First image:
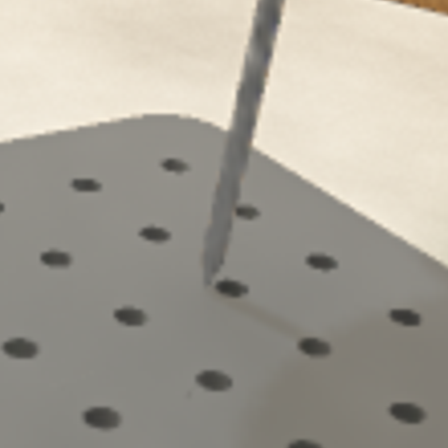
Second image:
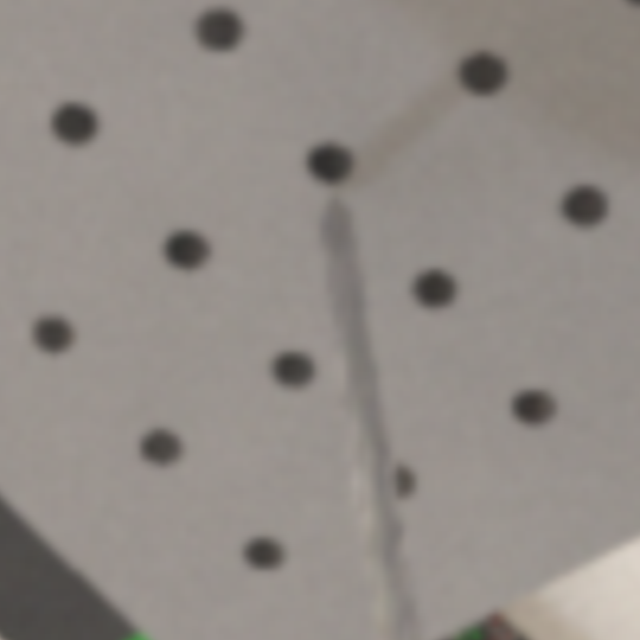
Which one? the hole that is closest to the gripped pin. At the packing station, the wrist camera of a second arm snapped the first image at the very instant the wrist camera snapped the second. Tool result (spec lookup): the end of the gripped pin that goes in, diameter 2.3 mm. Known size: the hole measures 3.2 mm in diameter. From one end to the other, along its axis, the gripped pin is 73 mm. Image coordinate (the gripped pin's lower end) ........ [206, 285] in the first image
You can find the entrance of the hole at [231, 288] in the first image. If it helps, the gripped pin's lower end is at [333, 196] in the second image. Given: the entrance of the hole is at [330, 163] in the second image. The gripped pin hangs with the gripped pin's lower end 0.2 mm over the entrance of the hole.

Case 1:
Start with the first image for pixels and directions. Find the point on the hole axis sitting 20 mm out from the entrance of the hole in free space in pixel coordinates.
[262, 93]
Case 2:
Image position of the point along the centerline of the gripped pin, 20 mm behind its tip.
[246, 108]
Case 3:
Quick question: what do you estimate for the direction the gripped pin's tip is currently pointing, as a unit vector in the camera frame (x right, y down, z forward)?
[-0.19, 0.74, 0.65]
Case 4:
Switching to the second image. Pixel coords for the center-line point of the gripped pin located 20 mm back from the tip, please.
[357, 369]
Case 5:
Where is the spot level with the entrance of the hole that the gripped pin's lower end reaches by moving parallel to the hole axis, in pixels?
[333, 195]
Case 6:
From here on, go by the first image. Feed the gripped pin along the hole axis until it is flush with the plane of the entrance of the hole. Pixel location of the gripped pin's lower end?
[206, 287]
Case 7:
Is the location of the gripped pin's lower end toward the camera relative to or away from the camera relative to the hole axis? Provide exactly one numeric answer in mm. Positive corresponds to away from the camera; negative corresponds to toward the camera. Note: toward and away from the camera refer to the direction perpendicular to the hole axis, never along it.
-0.6
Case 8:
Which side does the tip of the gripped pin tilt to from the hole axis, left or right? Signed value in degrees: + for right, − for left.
-3
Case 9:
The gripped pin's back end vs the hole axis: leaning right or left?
Right
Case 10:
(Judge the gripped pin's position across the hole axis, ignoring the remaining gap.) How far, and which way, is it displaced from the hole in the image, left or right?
2.4 mm left
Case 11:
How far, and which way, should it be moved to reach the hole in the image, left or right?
2.4 mm right
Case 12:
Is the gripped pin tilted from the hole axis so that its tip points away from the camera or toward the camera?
Away
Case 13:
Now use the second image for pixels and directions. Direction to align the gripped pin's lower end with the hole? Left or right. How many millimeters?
0.6 mm left
